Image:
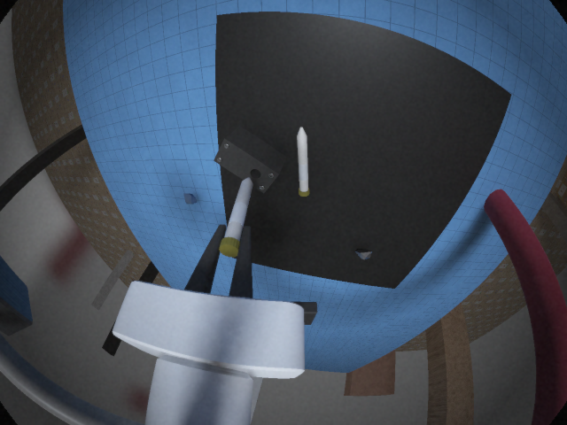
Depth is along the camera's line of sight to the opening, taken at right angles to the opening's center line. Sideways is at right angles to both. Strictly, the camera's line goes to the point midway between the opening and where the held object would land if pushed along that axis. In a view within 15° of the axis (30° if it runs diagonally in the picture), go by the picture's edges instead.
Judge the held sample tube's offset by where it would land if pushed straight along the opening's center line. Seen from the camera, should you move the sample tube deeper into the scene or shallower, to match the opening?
Deeper

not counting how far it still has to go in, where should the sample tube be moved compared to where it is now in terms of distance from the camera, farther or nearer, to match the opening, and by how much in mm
farther, 7 mm

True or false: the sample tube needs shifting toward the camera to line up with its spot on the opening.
False

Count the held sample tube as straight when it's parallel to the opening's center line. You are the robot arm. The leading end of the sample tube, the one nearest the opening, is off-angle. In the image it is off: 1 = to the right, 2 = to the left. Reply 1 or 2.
2

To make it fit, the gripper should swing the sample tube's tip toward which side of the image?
Right

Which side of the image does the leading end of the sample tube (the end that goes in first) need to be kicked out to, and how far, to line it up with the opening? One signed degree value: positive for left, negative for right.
-9°
